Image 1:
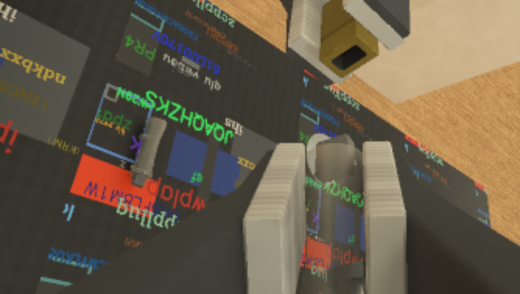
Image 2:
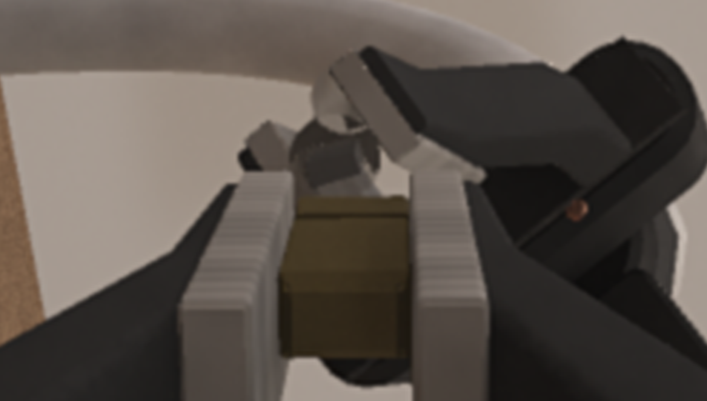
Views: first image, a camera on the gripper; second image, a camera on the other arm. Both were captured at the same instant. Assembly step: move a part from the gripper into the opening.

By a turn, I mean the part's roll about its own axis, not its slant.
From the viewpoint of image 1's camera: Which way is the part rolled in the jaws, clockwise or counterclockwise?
counterclockwise

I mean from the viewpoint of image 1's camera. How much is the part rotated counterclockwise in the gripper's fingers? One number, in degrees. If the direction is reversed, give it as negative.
23

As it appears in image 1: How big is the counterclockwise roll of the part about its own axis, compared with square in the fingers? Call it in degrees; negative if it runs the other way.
23
